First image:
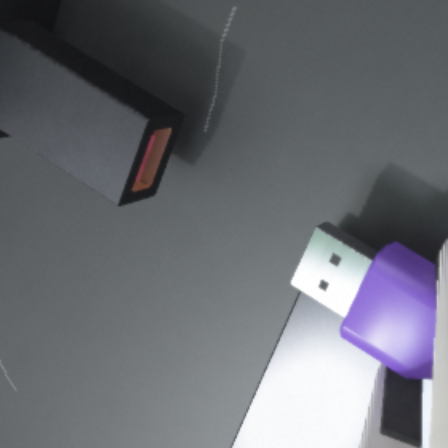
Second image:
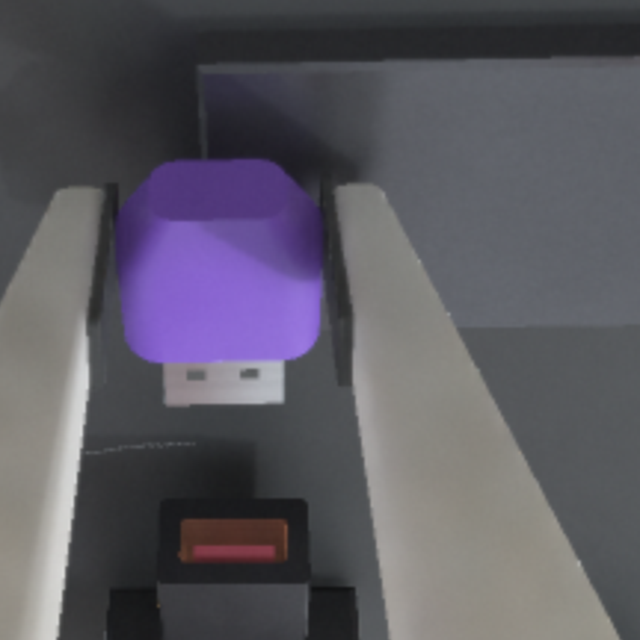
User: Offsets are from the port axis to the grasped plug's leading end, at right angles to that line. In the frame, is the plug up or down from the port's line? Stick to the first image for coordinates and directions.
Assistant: It's up from the line in the frame.
